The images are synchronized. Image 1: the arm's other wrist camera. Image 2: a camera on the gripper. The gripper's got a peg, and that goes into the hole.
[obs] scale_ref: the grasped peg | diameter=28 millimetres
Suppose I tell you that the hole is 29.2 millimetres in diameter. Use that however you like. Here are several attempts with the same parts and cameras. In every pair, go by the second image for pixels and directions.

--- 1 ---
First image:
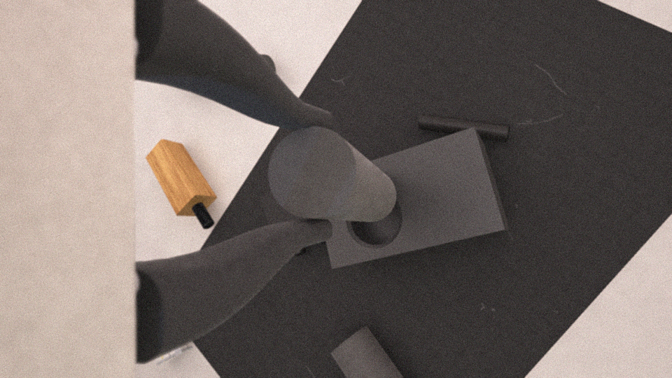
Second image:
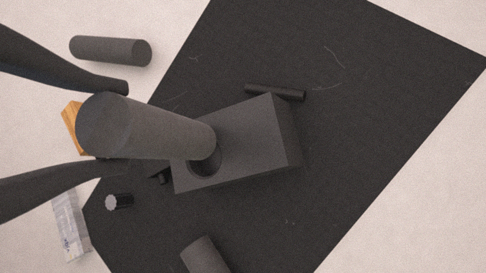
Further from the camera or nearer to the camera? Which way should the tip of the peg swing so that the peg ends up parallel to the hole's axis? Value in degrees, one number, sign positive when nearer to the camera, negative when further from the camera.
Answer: +10.4

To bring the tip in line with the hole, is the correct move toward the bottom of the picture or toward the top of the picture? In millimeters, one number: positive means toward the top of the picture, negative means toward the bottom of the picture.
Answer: -12.0

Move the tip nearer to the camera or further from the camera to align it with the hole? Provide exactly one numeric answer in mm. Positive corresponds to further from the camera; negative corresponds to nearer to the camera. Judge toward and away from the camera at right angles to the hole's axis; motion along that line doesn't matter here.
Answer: +0.5

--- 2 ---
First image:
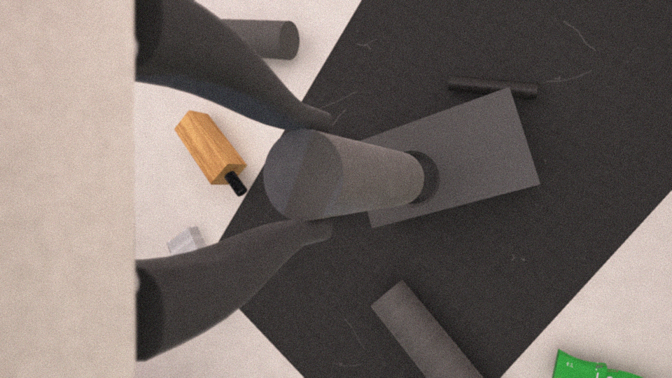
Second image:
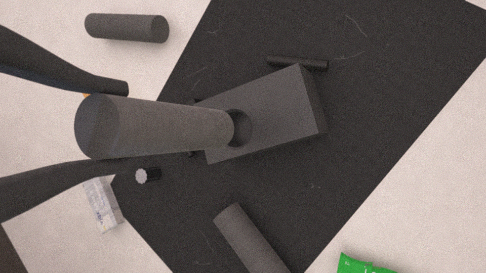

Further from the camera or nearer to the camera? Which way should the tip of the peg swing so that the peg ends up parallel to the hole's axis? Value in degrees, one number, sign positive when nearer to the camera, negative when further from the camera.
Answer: 0.0

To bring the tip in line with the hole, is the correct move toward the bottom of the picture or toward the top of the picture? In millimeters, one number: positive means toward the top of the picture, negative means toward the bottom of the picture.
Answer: 0.0

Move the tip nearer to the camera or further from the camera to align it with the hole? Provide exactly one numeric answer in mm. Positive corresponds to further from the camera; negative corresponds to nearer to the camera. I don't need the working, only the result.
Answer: 0.0

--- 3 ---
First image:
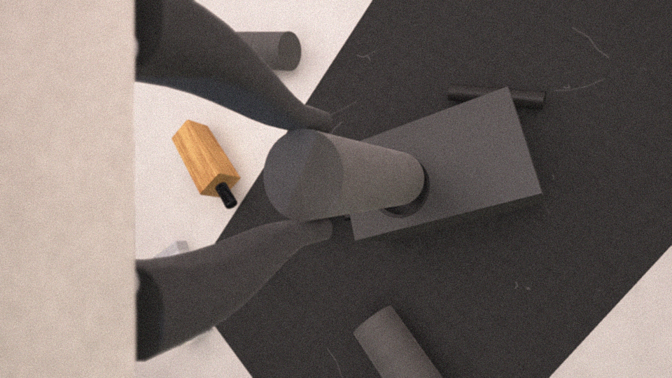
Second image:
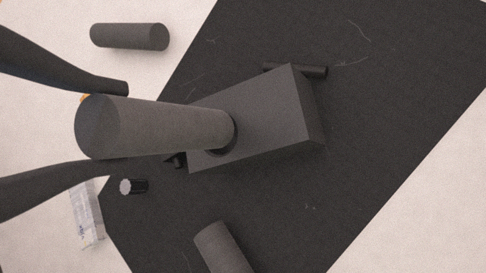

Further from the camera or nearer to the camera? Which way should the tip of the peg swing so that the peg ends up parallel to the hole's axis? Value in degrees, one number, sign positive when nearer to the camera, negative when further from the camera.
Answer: +5.2

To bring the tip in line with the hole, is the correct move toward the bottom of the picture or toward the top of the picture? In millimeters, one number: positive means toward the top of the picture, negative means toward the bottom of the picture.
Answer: -3.8

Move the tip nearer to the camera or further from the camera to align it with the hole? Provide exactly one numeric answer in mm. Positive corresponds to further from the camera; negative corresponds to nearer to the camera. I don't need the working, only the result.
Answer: -0.8
